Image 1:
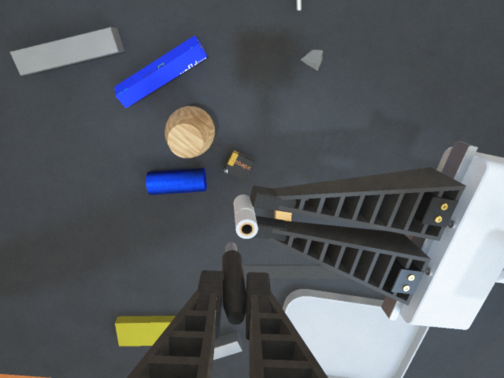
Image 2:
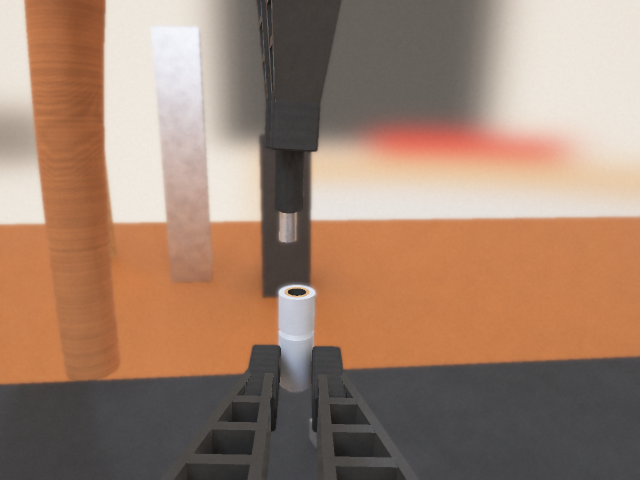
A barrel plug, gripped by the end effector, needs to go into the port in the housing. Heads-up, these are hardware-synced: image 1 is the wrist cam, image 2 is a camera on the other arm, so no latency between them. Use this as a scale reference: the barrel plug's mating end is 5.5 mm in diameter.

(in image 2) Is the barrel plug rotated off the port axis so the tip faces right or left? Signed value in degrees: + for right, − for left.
-1
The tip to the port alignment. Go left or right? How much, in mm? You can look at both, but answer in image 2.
3.1 mm right
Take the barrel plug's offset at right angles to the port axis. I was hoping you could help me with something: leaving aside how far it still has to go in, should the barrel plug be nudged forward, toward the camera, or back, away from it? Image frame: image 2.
forward
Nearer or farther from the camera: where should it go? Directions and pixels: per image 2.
nearer
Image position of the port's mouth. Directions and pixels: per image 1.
(246, 229)
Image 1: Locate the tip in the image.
(230, 246)
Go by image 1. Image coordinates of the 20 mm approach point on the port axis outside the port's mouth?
(250, 250)
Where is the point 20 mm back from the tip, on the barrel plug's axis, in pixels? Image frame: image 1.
(232, 270)
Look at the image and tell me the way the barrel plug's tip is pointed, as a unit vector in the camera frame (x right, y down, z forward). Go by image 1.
[-0.07, -0.37, 0.92]
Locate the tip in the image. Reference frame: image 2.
(287, 242)
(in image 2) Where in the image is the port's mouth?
(296, 292)
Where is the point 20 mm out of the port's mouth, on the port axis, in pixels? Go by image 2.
(297, 230)
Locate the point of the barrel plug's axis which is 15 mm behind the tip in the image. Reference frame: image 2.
(288, 196)
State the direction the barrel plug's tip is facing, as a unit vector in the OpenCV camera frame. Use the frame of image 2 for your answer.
[-0.04, 0.95, 0.30]
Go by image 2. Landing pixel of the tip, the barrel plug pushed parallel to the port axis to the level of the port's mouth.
(287, 281)
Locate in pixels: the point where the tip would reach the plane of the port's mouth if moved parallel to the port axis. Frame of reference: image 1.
(230, 232)
